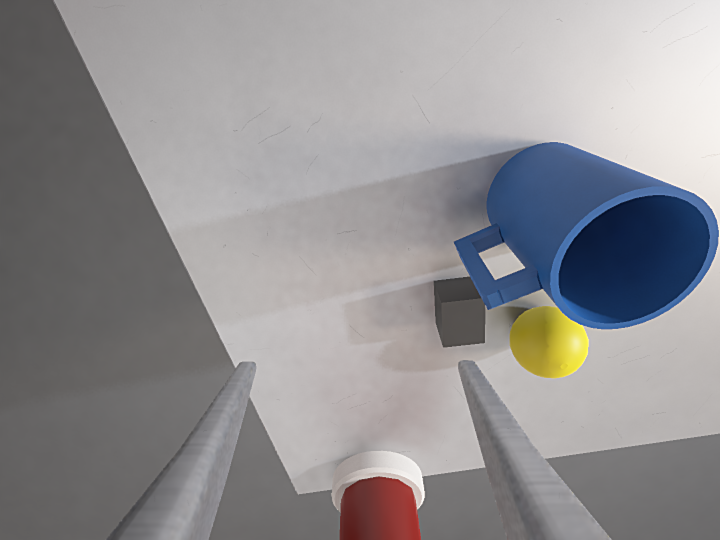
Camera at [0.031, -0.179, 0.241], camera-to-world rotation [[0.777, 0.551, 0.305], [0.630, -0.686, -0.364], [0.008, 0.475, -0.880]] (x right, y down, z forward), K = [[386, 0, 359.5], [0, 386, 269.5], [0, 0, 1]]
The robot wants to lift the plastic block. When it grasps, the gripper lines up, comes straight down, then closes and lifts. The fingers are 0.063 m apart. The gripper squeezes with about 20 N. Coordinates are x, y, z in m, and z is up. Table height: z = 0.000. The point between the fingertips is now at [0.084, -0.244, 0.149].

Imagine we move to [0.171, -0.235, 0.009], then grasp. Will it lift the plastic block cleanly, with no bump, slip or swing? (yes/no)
no

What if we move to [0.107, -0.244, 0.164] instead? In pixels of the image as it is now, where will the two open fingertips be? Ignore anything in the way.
[312, 436] and [523, 434]

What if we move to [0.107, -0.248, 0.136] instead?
[313, 378] and [485, 377]
